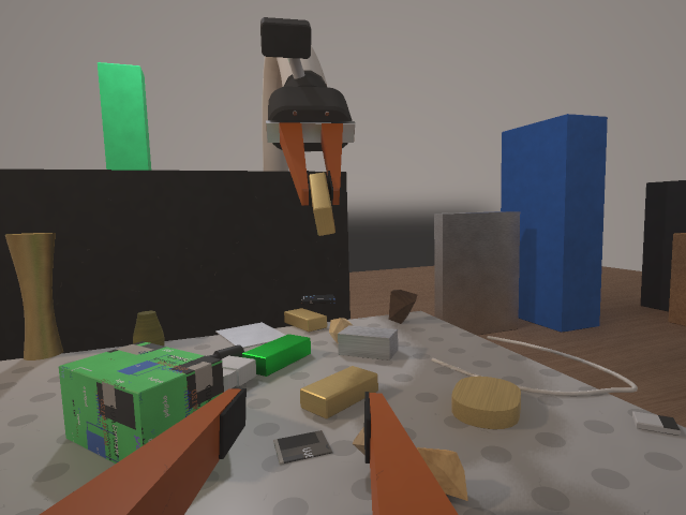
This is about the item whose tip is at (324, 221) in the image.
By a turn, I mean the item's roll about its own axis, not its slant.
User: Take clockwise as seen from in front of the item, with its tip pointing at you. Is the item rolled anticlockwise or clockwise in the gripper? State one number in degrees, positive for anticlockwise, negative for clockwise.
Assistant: +10
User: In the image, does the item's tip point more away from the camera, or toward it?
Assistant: Toward
